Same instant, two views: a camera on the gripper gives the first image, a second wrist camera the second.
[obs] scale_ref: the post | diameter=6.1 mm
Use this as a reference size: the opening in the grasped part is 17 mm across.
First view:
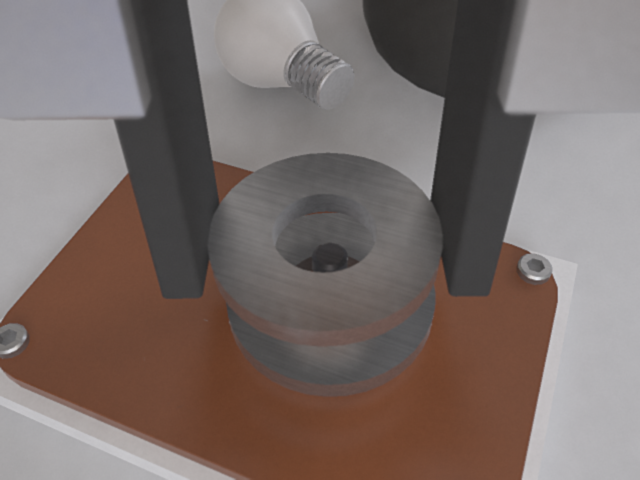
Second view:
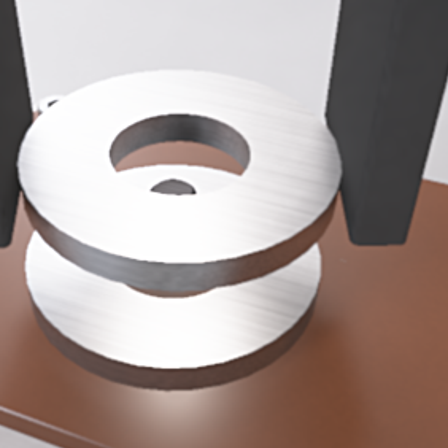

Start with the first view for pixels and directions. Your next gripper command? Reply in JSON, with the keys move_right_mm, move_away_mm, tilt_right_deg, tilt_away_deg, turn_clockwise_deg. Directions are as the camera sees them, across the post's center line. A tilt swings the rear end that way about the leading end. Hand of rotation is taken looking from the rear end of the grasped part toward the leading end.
{"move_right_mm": 0.8, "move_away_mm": -0.1, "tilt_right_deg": 1, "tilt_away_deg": 0, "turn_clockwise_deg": 0}
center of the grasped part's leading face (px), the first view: (325, 248)
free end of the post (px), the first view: (329, 253)
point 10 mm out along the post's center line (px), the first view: (329, 214)
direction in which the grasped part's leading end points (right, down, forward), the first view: [0.04, 0.65, 0.76]
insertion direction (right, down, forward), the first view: [0.03, 0.65, 0.76]
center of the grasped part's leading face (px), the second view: (179, 181)
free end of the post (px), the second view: (172, 189)
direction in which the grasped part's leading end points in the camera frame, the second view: [0.00, 0.80, 0.60]
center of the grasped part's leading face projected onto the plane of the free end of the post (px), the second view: (179, 190)
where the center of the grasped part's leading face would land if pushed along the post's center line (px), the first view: (325, 253)
